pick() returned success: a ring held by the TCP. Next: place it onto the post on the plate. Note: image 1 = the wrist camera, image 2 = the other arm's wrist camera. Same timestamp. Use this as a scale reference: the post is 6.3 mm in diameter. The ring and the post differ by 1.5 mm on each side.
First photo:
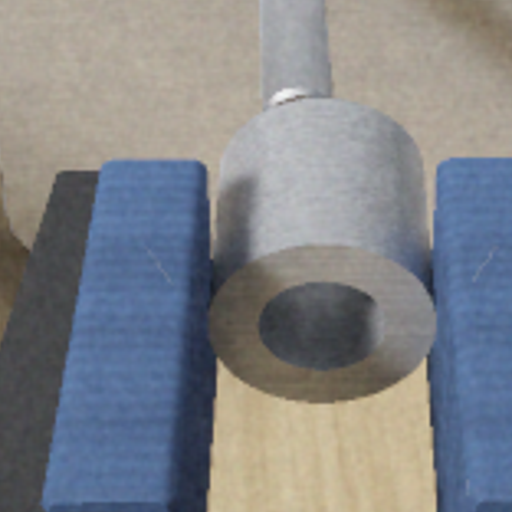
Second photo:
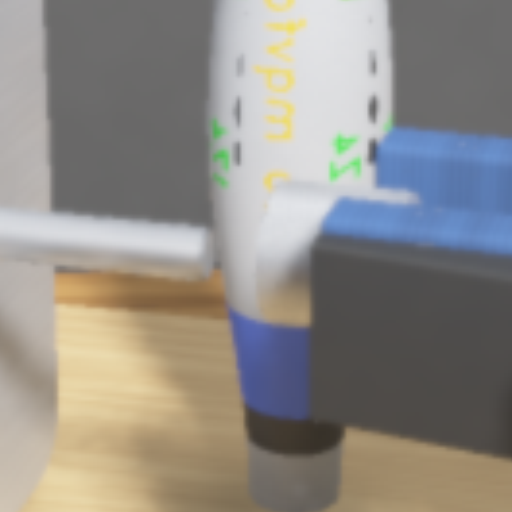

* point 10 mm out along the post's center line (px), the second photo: [294, 264]
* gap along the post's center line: 0.75 cm
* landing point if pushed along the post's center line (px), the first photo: [317, 110]
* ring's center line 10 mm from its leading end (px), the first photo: [322, 270]
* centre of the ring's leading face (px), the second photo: [275, 249]
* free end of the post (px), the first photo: [299, 119]
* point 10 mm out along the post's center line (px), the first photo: [304, 206]
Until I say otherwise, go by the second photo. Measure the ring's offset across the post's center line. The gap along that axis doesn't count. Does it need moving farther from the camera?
No.
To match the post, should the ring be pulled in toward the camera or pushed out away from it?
Pulled in
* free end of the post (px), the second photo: [209, 255]
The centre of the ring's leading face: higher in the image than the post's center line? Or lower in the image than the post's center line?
higher
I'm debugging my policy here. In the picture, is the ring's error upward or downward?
Upward
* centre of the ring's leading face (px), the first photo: [322, 173]
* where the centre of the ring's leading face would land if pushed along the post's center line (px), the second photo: [213, 242]
